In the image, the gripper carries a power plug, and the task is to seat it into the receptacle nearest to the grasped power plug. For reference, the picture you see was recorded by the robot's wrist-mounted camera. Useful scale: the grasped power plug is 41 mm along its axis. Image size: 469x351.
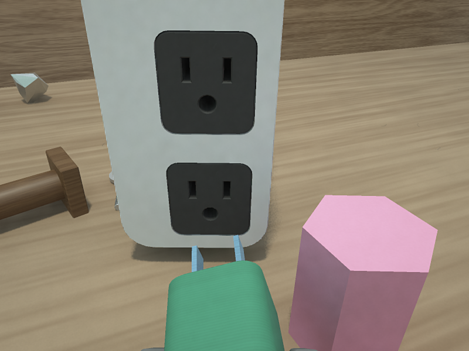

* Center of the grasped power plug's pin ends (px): (222, 257)
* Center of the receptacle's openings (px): (210, 201)
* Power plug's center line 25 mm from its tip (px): (228, 332)
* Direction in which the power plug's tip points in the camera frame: [-0.08, -0.58, 0.81]
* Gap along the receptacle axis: 2.99 cm
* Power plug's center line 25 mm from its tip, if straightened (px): (220, 327)
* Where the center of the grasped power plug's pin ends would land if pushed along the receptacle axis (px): (224, 201)
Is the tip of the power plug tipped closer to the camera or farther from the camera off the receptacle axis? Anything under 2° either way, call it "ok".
Closer
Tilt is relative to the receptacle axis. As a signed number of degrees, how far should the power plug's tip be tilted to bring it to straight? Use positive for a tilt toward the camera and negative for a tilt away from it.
-4°
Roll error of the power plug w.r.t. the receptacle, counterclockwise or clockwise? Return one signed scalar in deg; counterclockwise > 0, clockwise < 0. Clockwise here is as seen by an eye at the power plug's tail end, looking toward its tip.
+16
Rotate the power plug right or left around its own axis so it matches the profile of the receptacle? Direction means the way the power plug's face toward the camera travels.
Right
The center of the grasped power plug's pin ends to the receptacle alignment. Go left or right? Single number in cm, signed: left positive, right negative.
+0.55
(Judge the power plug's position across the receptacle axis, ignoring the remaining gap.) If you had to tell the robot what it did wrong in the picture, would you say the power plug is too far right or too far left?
I'd say it's too far right.
